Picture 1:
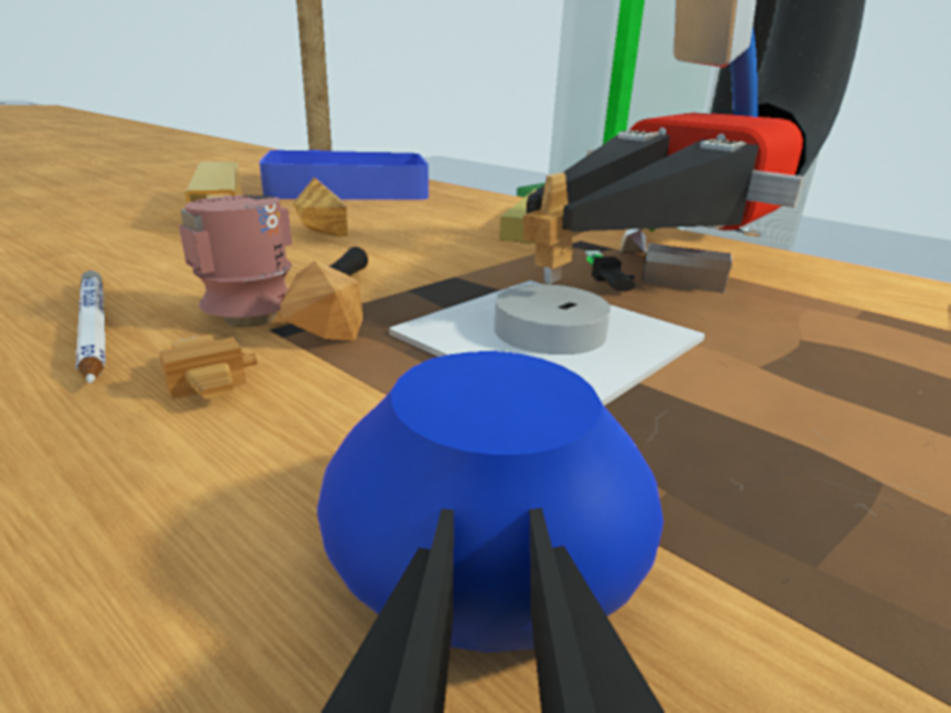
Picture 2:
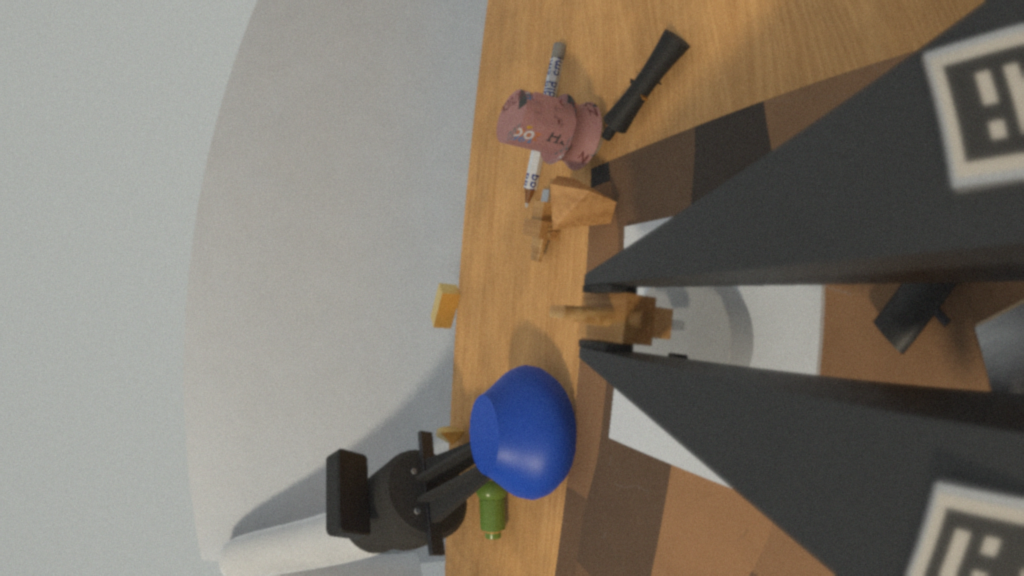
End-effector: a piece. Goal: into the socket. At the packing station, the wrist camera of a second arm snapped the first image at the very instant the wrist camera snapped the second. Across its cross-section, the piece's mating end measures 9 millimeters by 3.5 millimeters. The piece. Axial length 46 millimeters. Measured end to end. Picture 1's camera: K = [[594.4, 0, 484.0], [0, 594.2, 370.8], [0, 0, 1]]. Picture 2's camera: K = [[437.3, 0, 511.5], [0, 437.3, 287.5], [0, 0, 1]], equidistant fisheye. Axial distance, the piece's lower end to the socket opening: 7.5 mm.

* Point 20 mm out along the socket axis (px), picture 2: [636, 360]
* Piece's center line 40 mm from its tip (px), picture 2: [575, 313]
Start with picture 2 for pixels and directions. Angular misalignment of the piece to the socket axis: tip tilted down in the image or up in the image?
Down
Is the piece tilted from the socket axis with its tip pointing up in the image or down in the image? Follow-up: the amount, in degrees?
Down, 3°
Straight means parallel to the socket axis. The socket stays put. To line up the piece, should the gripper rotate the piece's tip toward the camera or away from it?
Rotate the tip 3° away from the camera.
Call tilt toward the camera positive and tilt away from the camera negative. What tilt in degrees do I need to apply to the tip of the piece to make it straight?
-3°
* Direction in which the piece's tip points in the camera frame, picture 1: [0.03, 0.88, 0.47]
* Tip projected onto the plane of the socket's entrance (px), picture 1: [551, 296]
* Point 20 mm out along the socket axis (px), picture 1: [572, 261]
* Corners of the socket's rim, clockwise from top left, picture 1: [556, 307], [569, 301], [578, 304], [565, 310]
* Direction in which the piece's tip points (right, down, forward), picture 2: [0.93, 0.13, 0.35]
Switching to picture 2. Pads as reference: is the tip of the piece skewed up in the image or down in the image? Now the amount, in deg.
Down, 3°
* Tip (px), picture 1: [552, 280]
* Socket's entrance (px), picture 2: [677, 360]
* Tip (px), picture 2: [675, 325]
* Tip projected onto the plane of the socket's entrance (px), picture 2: [690, 326]
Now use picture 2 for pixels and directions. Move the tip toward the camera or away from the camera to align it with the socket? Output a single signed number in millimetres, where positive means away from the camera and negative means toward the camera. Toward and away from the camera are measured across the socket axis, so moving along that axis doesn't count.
+6
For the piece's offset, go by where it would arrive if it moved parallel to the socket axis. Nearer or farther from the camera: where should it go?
farther
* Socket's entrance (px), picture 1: [567, 305]
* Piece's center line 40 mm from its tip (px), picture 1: [555, 190]
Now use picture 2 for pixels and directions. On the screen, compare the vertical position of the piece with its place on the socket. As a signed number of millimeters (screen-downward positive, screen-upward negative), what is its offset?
-12 mm
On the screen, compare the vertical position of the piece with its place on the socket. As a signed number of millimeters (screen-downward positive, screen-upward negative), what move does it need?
+12 mm
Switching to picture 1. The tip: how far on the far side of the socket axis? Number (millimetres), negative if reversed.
+11
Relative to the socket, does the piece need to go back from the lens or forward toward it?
Forward toward the lens, 11 mm.
